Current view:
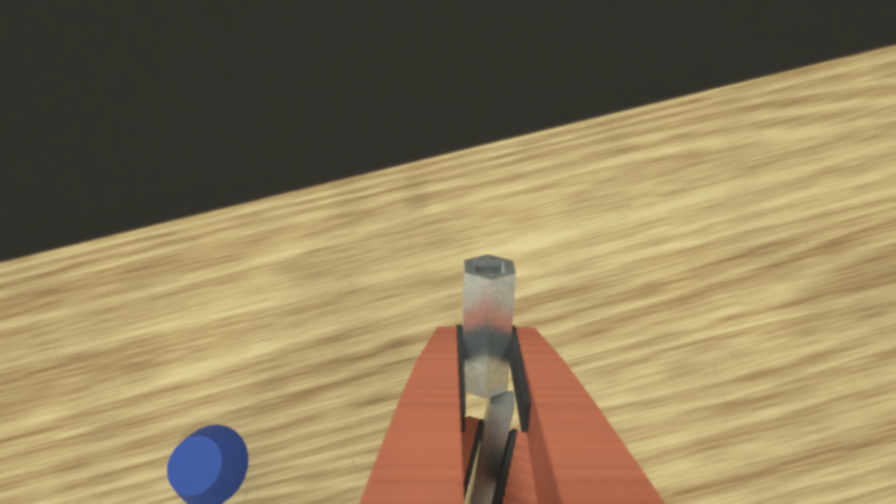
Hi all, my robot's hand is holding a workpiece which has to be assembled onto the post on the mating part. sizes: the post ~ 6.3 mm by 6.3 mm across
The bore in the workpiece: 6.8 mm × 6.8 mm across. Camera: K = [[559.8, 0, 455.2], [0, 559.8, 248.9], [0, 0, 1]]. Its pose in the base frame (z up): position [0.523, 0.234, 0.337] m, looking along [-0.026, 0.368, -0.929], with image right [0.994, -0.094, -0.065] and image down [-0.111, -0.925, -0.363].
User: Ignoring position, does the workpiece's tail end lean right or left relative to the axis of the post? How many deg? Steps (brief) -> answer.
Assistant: Leading end at (483, 382)
30 mm back along its center line: (488, 280)
If it were straight, that would be at (504, 280)
The difference has a component of 15.3 px left
At about 4.23 px/mm, that's 15.3 / 4.23 = 3.6 mm
Its tail end leans asin(3.6 / 30) = 7° that way, so its leading end points right
Answer: Left, 7°
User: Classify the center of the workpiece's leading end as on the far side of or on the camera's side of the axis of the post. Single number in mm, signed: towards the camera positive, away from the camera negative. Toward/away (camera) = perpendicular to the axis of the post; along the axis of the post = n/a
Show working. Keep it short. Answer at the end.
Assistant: Leading end at (483, 382), post at (502, 397)
Gap along the axis ≈ 0.9 mm
Pushed straight on, it lands at (482, 385)
Its miss has a component of 7.1 px away from the camera
Scale that way ≈ 2.39 px/mm
Offset = 7.1 / 2.39 = 3.0 mm
Answer: -3.0
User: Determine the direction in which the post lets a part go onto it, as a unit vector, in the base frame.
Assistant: [-0.26, -0.68, -0.69]
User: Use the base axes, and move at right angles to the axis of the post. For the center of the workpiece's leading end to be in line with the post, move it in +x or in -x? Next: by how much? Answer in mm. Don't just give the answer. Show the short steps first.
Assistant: Move right ≈ 5.4 mm, along [0.94, -0.33, -0.03]
Move away from the camera ≈ -3.0 mm, along [0.21, 0.66, -0.72]
x: 5.4 × 0.94 + -3.0 × 0.21 = 4.4 mm
Answer: +x, 4.4 mm
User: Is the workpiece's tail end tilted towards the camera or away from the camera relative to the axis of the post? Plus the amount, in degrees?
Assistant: Towards, 2°
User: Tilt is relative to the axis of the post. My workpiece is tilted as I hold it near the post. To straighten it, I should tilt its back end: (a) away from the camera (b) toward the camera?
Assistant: a
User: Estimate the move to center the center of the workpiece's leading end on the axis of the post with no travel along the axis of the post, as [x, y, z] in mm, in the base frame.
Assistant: [4.5, -3.7, 2.0]
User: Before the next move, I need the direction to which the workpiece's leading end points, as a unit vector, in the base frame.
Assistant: [-0.13, -0.68, -0.72]
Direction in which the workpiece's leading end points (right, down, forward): [-0.02, 0.91, 0.42]
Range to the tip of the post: 14.7 cm
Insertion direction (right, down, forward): [-0.15, 0.91, 0.40]
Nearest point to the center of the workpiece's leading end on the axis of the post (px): (502, 394)
